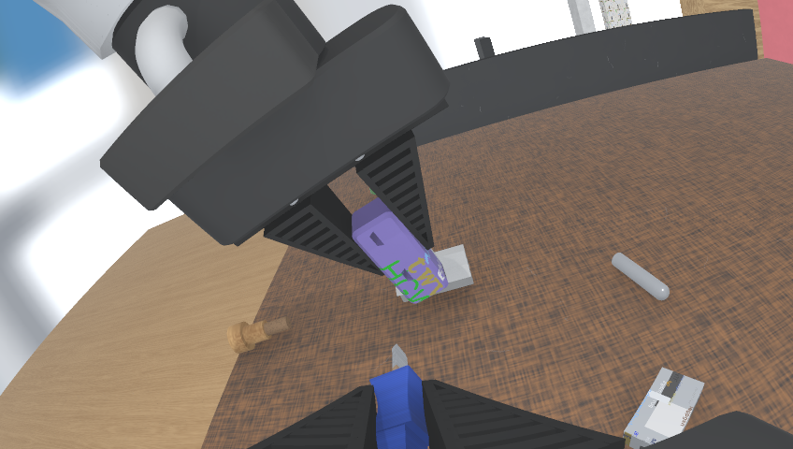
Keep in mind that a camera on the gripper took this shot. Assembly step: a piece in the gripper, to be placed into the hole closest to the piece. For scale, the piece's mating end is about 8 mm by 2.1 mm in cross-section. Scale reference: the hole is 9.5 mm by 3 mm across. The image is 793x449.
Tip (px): (398,349)
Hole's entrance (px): (376,239)
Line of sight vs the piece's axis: 46°
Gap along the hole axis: 65 mm
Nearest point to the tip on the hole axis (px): (389,347)
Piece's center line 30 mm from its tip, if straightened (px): (410,424)
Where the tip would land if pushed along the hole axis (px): (383,241)
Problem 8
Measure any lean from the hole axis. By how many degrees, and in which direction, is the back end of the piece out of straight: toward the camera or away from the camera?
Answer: 5°, toward the camera
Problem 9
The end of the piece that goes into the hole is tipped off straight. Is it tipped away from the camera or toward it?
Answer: away
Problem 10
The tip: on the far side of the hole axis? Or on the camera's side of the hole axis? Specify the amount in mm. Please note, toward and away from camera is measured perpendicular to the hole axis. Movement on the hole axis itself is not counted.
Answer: Far side, 2 mm
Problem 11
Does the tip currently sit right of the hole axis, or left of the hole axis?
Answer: Right
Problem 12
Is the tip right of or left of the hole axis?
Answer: Right
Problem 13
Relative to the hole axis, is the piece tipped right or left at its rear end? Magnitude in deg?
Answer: Left, 5°
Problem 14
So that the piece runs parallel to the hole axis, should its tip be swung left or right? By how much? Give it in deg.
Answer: Left, 5°
